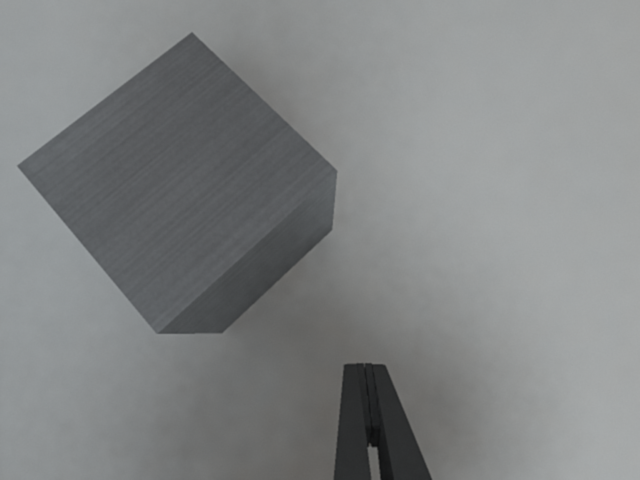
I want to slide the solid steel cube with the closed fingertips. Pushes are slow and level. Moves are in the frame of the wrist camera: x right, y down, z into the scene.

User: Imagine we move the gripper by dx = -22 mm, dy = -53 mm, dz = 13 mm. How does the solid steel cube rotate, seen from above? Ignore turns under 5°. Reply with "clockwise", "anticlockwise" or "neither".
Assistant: anticlockwise
